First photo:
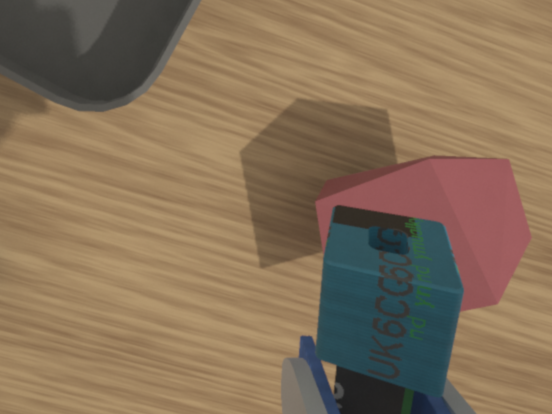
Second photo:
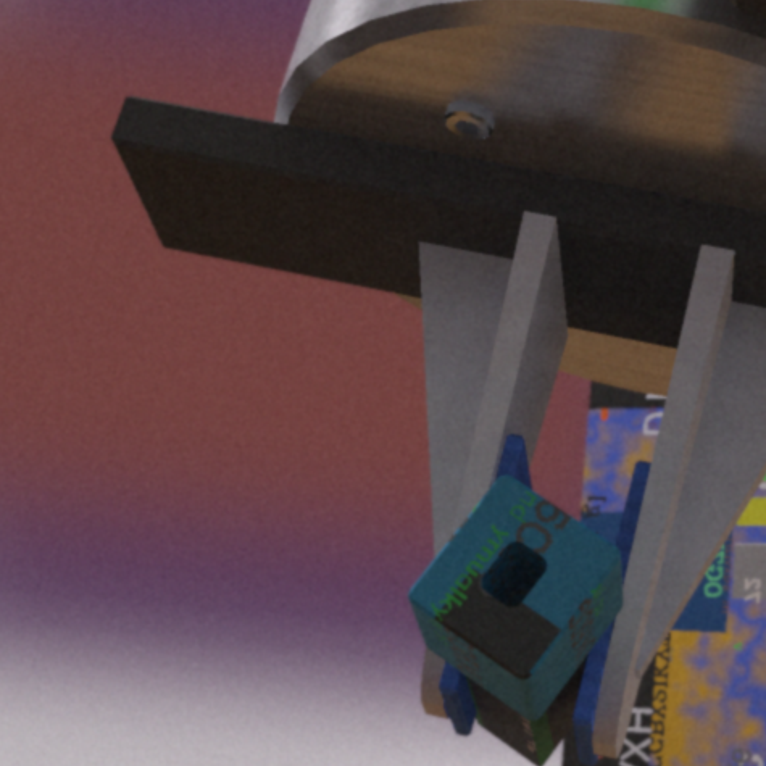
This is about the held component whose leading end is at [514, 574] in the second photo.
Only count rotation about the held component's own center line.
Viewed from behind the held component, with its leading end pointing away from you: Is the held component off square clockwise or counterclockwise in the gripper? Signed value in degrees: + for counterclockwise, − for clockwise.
22
